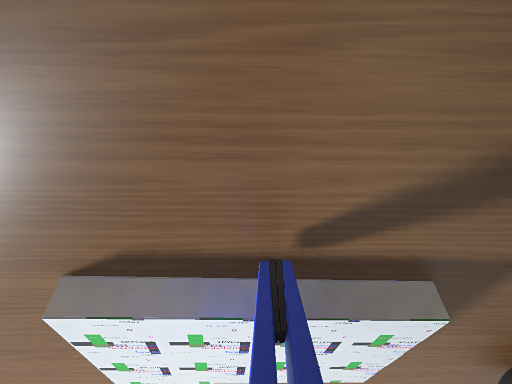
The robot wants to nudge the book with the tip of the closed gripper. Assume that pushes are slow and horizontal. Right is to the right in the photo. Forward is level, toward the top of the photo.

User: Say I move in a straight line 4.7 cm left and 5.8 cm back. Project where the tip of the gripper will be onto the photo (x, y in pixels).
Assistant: (188, 320)

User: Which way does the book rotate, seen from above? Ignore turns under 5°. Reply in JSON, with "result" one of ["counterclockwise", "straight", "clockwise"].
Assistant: {"result": "counterclockwise"}
